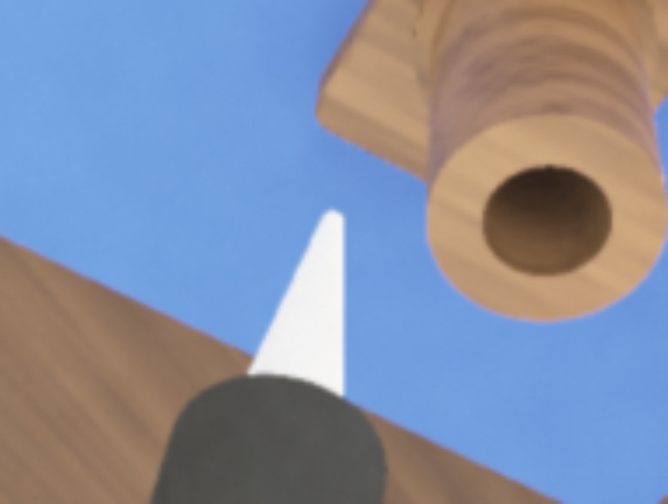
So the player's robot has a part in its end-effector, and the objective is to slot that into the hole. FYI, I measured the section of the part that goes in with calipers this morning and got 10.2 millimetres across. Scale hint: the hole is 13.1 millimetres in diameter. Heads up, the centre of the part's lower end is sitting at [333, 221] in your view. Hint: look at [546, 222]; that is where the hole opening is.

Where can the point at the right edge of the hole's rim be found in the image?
[612, 222]
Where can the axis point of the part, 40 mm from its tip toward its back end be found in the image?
[272, 485]
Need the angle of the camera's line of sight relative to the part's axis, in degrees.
32°
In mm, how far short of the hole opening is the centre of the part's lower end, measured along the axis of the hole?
7.0 mm
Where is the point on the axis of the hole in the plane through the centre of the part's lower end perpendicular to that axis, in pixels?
[549, 260]
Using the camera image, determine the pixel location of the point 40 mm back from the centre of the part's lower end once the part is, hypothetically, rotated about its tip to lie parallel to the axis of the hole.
[304, 486]
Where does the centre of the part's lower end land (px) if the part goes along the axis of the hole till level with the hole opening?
[336, 183]
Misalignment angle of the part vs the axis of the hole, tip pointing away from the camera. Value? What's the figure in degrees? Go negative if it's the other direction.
0
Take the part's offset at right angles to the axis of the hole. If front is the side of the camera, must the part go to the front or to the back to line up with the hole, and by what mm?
To the back, 4.1 mm.
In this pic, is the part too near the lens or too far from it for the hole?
Too near
